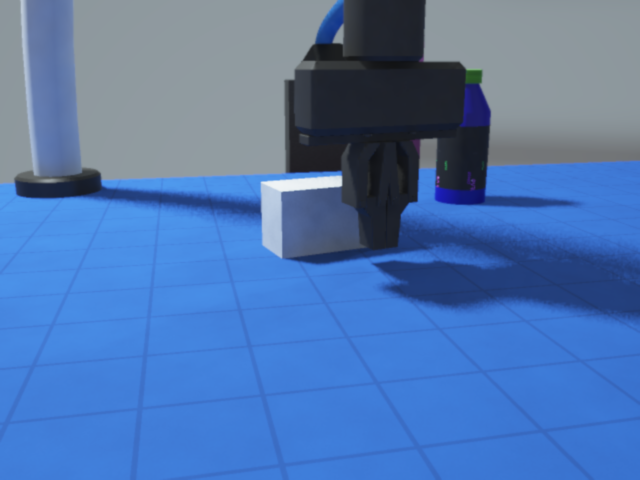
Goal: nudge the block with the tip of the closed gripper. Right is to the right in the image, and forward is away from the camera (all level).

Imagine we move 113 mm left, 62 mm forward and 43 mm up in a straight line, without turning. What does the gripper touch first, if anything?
The block
